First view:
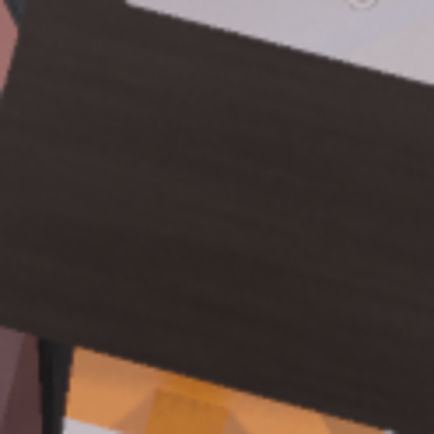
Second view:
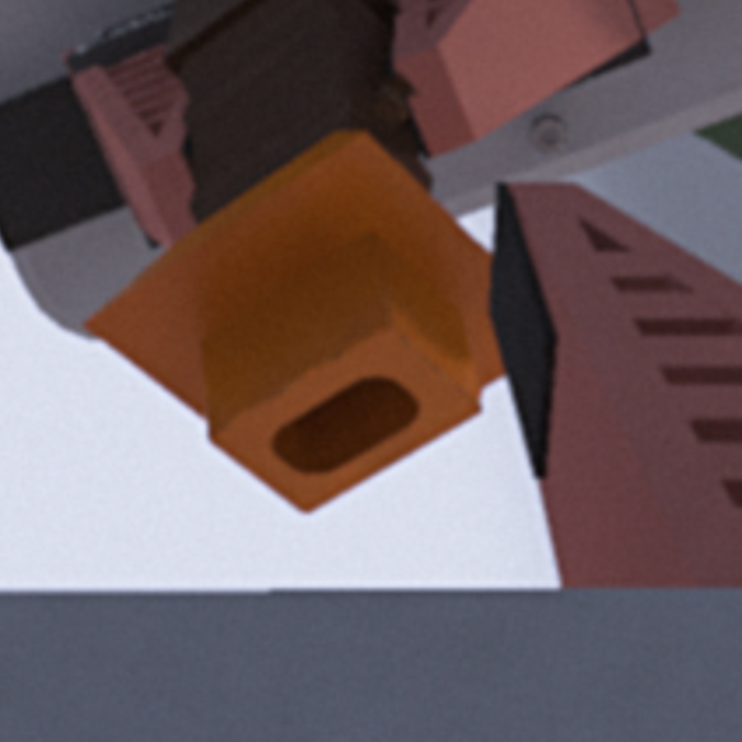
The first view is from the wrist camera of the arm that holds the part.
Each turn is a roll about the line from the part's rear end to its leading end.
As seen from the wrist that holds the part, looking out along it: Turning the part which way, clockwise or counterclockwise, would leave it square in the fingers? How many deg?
counterclockwise, 15°

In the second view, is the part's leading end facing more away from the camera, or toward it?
toward
